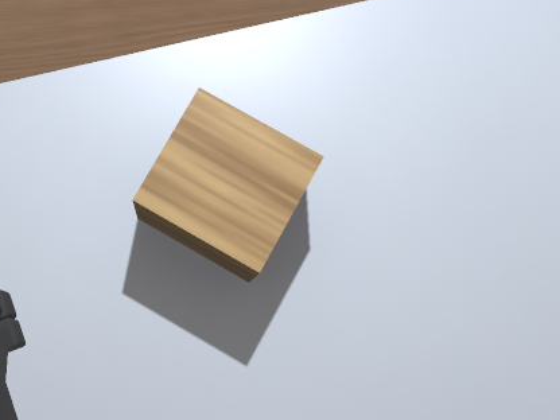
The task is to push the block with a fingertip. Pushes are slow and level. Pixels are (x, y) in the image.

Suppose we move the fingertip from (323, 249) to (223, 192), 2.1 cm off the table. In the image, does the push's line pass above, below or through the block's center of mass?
Through it

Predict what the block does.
It slides along with almost no turn.
